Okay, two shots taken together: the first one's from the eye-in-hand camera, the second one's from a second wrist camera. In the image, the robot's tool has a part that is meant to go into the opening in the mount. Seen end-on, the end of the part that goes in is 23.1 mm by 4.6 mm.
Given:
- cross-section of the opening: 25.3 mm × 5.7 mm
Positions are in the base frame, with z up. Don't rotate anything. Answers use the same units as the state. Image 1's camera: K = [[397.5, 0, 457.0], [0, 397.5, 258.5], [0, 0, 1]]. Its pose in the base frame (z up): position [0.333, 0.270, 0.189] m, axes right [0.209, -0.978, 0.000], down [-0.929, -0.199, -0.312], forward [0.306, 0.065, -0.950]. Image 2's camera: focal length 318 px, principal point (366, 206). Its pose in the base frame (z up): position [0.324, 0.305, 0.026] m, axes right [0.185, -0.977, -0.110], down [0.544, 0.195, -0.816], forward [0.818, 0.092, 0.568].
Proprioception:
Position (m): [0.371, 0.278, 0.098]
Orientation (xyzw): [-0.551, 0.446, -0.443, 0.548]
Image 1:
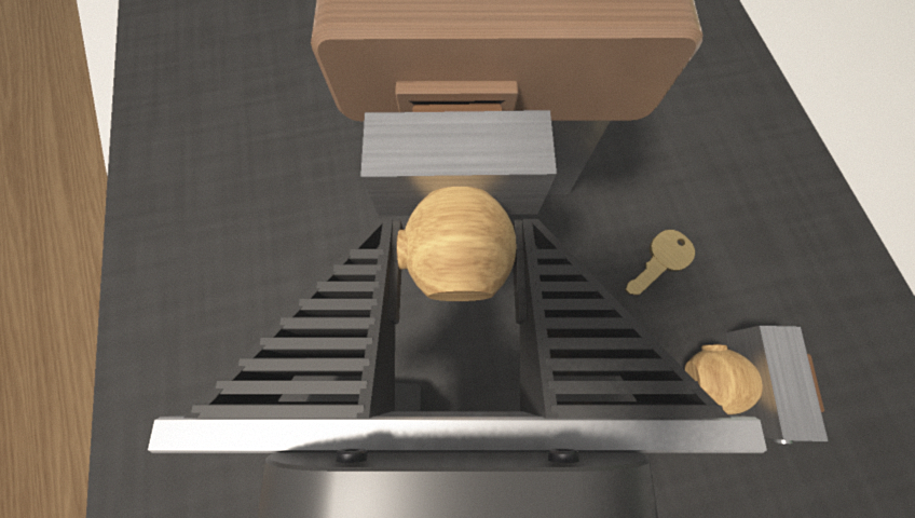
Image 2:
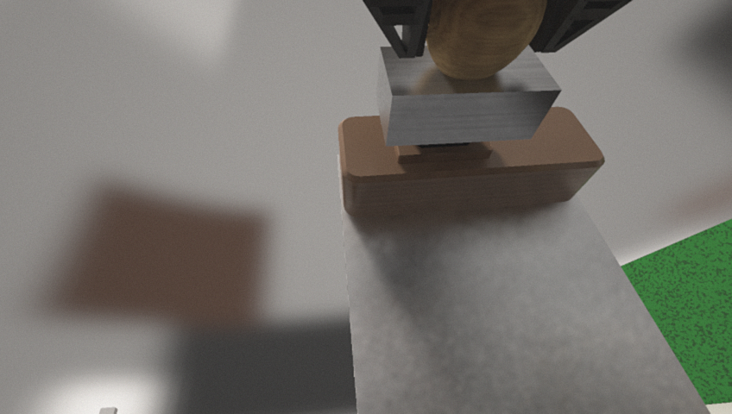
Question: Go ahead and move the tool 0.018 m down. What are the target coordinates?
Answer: [0.371, 0.278, 0.080]

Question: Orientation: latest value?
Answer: [-0.551, 0.446, -0.443, 0.548]
